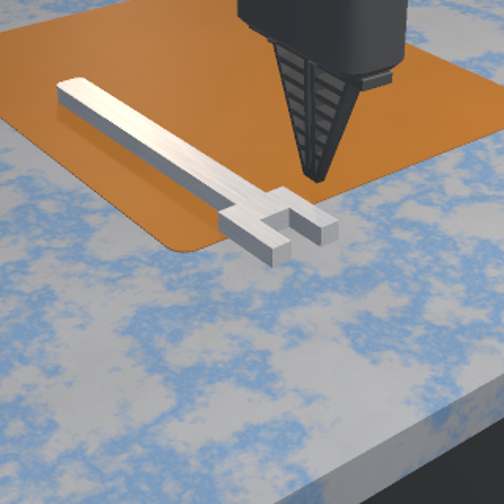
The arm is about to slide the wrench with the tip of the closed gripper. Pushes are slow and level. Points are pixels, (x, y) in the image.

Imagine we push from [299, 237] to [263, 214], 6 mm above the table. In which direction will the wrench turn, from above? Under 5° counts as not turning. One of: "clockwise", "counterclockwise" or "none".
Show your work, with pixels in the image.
In the image, it goes mostly left.
The center of mass is at [184, 164].
The push's line passes through the center of mass.
Pushing left, through the center of mass, slides it with almost no turn.
Answer: none
